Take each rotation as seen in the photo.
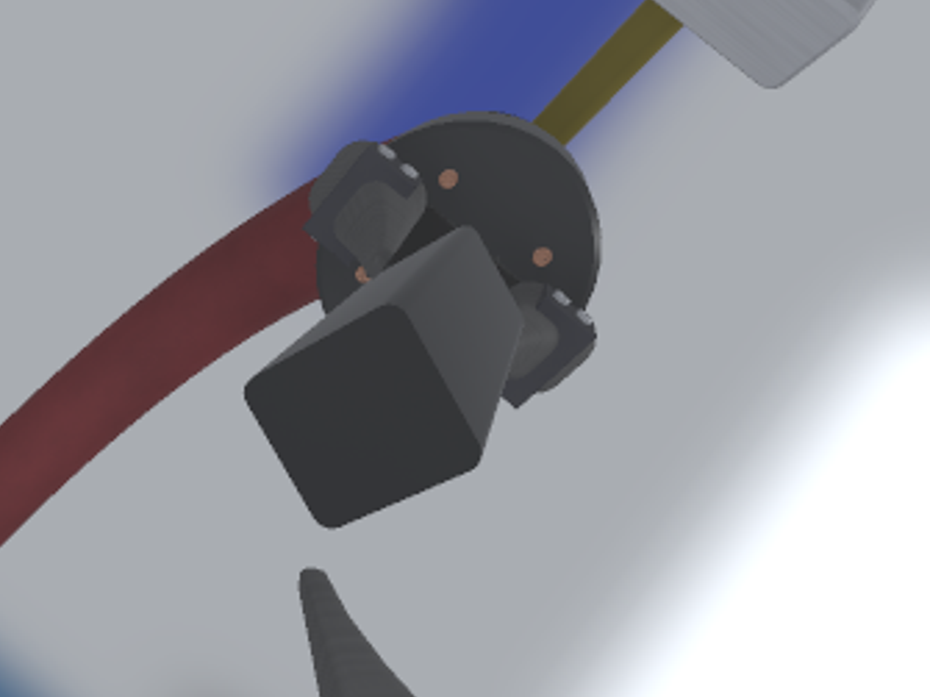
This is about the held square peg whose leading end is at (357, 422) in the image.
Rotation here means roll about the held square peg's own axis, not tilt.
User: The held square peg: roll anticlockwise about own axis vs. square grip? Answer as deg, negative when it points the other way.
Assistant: -19
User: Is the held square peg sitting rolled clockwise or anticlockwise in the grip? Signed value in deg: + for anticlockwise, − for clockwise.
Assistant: -19
